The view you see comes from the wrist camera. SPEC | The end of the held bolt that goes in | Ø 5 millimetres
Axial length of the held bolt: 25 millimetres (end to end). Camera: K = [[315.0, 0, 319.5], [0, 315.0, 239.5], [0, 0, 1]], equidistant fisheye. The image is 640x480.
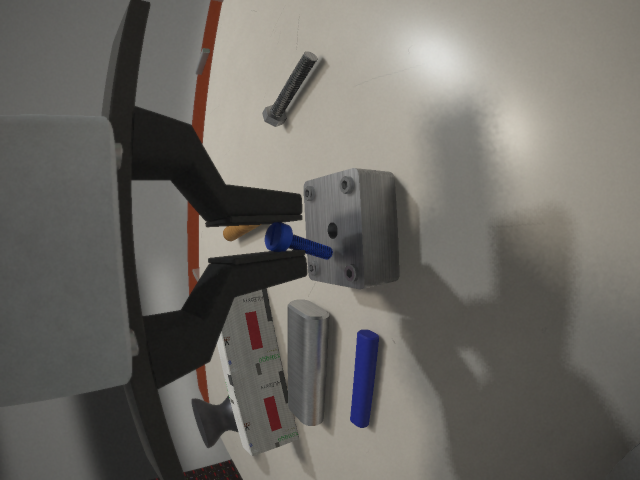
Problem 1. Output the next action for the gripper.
Swing the held bolt's tail end 18 degrees toward the bottom of the picture and 11 degrees further from the camera, pivoting on its tip. Move the held bolt 8.1 mm toward the top of the picture. Then push it straight in.
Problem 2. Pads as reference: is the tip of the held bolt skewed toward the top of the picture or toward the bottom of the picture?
Down
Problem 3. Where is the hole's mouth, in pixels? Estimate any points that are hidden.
(332, 230)
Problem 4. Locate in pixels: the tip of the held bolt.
(328, 253)
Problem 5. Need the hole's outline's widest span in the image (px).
17
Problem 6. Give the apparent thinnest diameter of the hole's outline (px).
10
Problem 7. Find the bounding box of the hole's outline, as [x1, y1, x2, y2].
[327, 222, 337, 239]
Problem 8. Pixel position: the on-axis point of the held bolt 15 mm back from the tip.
(297, 243)
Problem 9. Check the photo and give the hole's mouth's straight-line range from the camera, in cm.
11.6 cm
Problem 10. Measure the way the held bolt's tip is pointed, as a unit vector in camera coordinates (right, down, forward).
[0.69, 0.25, 0.68]
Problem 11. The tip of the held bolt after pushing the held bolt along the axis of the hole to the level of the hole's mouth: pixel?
(334, 252)
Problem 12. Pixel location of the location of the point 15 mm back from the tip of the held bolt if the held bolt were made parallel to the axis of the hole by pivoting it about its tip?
(292, 257)
